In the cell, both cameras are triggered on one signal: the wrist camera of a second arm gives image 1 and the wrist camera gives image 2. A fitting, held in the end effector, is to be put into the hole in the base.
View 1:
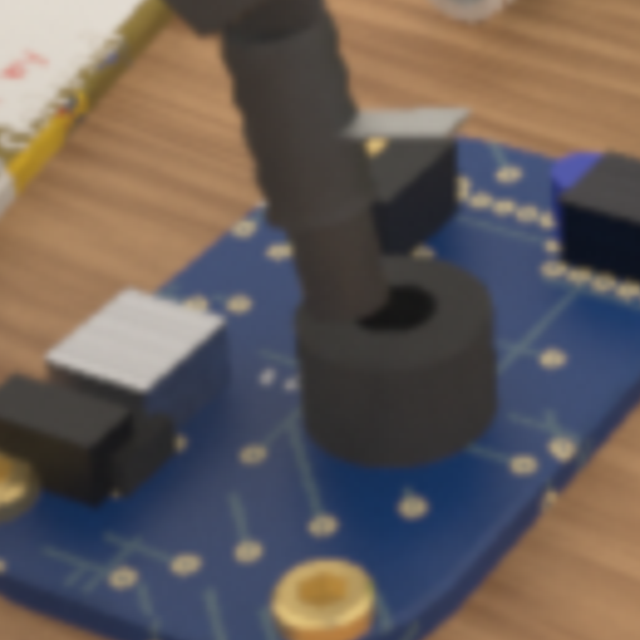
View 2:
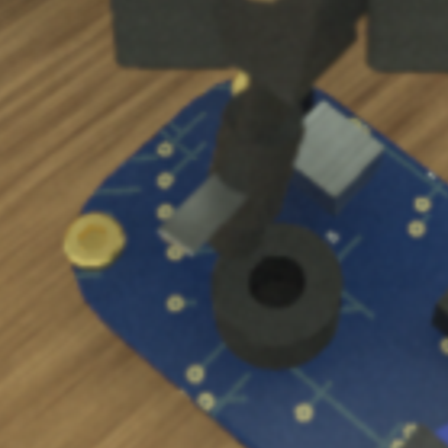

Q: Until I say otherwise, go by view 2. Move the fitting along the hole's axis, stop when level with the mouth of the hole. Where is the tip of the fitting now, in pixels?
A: [234, 251]

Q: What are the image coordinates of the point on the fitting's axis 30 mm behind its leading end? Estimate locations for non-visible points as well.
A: [283, 47]

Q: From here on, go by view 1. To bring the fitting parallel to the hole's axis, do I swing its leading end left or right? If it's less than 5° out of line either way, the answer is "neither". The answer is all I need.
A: left

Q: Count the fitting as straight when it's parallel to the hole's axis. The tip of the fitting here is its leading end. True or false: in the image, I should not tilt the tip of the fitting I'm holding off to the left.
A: False

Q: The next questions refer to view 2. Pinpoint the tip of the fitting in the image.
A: [233, 236]

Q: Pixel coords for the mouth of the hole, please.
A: [277, 281]

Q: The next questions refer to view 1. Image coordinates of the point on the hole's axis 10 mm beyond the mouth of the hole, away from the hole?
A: [384, 183]

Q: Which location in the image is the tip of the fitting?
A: [349, 303]

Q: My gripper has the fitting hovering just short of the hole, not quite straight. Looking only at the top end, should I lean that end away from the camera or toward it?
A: Toward the camera.

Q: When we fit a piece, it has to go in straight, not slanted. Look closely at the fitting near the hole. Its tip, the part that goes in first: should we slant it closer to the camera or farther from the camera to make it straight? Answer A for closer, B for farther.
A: B

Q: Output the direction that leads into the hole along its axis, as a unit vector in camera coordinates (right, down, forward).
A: [0.01, 0.90, 0.43]

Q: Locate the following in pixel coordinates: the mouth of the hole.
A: [393, 307]

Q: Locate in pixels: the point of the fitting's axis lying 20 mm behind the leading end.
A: [275, 29]

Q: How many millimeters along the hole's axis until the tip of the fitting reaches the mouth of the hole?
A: 4 mm

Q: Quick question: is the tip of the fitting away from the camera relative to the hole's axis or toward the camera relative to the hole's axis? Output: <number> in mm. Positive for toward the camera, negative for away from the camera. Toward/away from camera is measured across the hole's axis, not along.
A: +5

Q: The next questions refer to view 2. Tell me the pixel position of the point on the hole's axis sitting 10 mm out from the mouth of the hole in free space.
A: [275, 242]

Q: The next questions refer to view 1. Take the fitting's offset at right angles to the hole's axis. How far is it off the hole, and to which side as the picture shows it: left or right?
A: 3 mm to the left

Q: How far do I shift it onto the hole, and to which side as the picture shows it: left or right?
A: 3 mm to the right

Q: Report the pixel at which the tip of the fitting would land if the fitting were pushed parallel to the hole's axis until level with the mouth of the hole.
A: [352, 351]

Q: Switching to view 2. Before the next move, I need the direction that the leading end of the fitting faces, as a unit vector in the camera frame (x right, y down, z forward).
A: [-0.25, 0.63, 0.74]

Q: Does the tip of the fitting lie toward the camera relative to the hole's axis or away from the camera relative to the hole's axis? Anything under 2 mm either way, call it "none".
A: away

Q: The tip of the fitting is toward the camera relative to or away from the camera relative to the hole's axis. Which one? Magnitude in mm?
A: away, 4 mm

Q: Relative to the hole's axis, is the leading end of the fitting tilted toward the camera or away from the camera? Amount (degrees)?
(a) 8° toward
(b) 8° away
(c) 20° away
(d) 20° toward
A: a

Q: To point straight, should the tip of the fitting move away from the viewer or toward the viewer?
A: away
